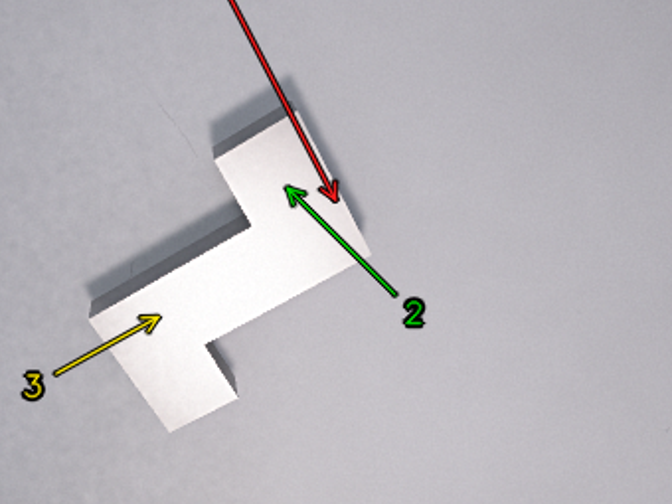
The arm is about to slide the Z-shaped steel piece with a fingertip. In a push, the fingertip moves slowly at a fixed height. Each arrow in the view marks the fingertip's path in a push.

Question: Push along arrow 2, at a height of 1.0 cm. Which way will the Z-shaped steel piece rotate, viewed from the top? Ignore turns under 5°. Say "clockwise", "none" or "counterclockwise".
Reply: counterclockwise
